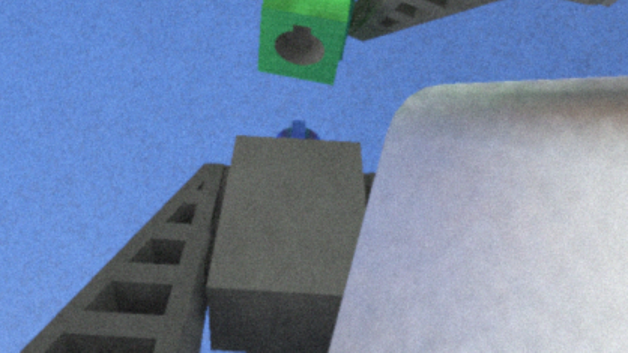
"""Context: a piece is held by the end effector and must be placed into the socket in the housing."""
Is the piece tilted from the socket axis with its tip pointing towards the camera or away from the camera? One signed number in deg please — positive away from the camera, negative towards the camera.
13
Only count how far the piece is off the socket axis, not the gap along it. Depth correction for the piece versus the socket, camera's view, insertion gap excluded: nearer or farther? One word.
nearer
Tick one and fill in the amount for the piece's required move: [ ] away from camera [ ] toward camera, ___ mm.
Toward camera, 8.3 mm
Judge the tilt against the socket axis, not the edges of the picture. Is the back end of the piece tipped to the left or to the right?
right
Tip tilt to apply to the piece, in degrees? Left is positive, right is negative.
-5°
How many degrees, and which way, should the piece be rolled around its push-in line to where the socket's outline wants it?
4° clockwise.
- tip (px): (297, 143)
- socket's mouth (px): (299, 48)
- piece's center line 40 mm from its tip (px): (289, 307)
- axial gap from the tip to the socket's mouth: 23.3 mm
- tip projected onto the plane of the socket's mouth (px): (311, 70)
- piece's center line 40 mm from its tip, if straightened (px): (263, 326)
